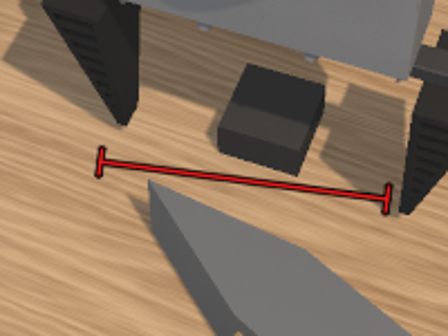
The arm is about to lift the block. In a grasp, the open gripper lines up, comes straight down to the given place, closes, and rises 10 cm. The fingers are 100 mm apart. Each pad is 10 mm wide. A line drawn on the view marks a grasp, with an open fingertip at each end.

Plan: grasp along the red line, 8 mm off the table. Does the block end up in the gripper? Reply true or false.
false
